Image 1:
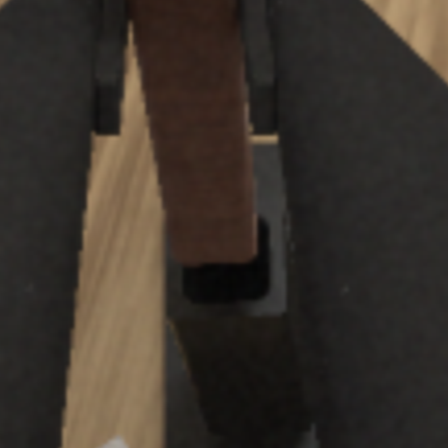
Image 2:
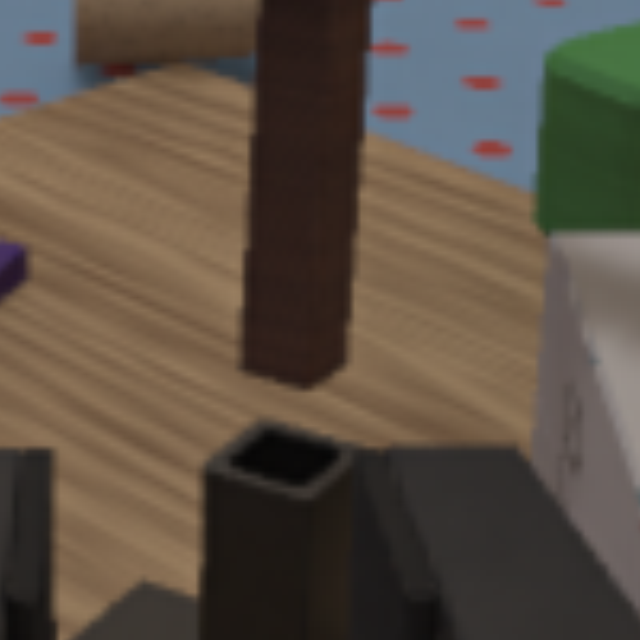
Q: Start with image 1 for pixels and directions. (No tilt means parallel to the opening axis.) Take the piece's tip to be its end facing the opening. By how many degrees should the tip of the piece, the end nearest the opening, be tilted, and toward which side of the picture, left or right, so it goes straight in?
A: 3° to the right
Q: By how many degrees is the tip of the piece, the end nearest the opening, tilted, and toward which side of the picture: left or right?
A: 3° to the left
